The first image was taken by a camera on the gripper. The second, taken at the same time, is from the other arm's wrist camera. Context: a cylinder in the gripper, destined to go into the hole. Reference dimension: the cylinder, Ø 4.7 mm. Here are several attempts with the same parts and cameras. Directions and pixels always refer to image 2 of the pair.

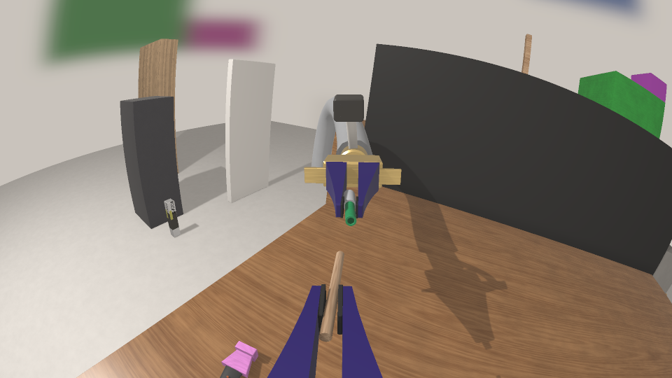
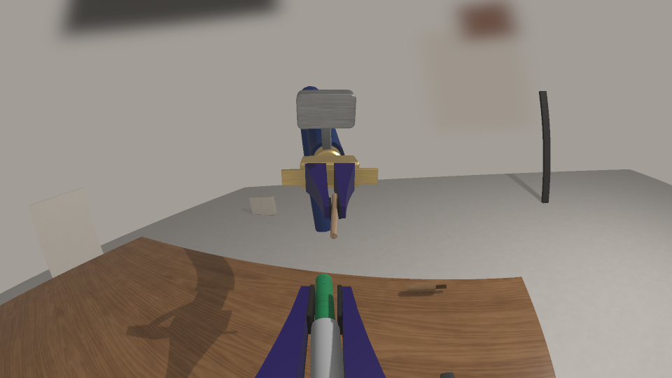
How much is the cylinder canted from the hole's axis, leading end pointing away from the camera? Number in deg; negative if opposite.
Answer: 5
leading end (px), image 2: (333, 236)
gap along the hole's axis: 47.0 mm

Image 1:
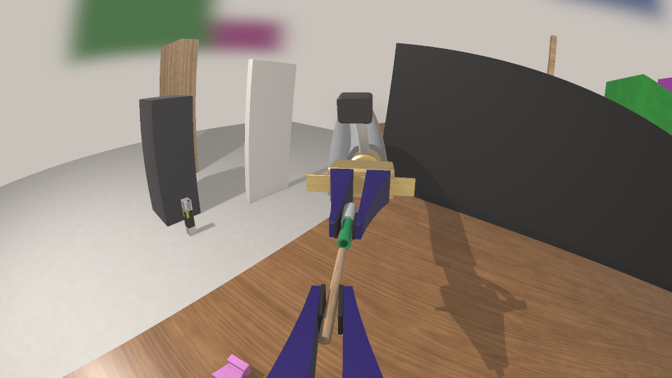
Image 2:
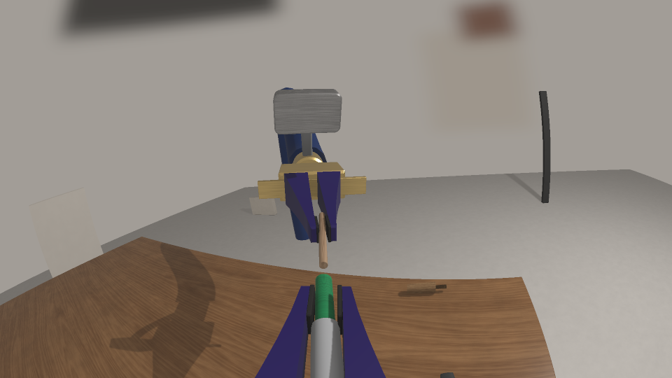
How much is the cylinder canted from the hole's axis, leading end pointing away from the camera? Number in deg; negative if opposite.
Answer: 1
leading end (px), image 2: (323, 265)
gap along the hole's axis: 11.1 mm

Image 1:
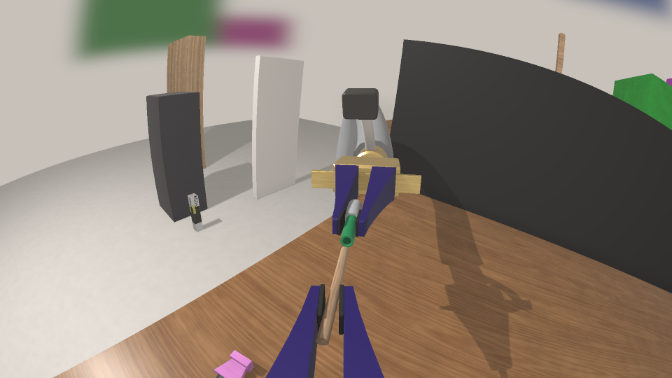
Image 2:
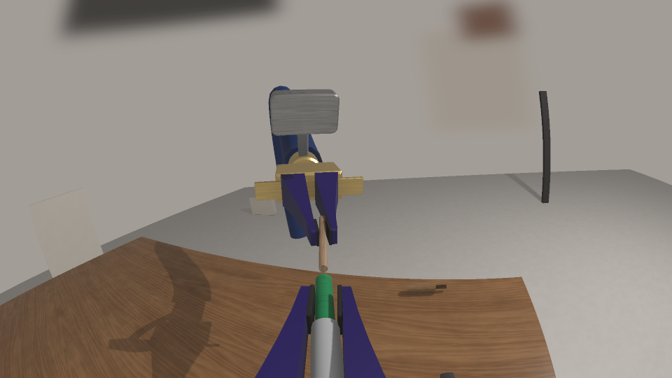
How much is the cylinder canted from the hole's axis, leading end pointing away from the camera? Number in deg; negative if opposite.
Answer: 0
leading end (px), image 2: (323, 268)
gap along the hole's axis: 10.2 mm

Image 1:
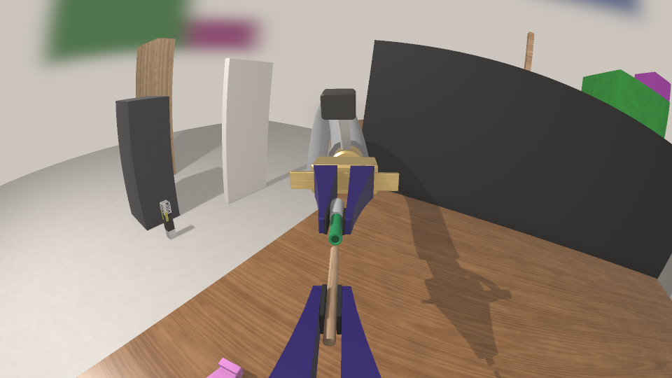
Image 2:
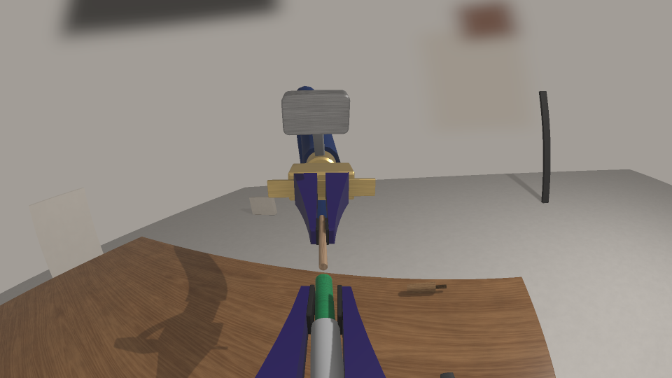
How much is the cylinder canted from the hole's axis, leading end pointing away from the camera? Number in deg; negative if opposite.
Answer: 0
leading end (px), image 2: (323, 267)
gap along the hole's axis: 11.9 mm

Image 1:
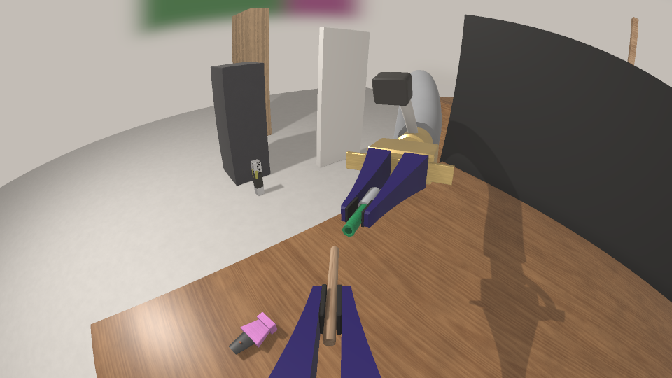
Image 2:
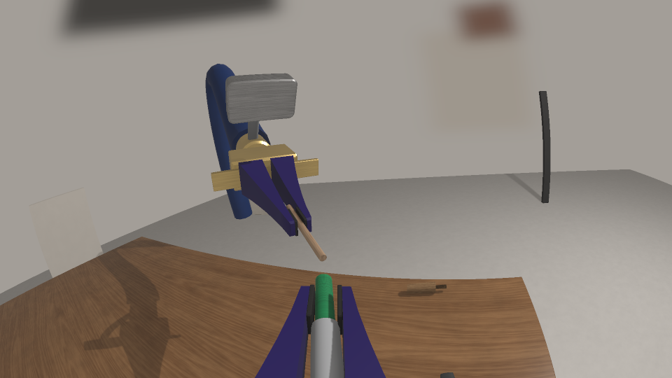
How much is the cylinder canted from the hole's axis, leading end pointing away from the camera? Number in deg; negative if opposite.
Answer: 7
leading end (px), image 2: (323, 258)
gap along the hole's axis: 20.7 mm

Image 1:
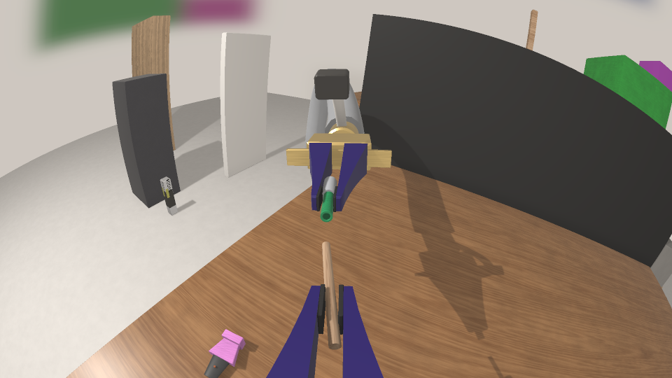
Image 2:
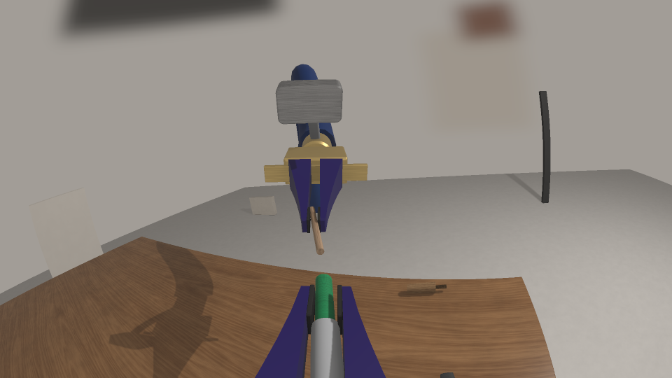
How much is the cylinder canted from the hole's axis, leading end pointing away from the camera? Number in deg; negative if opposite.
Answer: 1
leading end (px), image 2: (320, 251)
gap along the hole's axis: 29.7 mm
